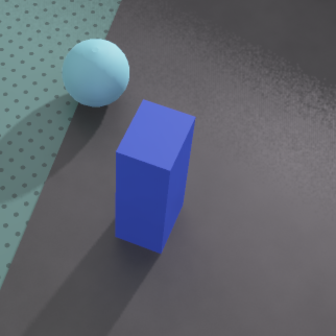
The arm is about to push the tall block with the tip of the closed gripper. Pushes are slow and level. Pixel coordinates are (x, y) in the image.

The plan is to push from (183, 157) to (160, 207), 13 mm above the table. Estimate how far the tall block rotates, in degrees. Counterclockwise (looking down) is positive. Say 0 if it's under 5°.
-25
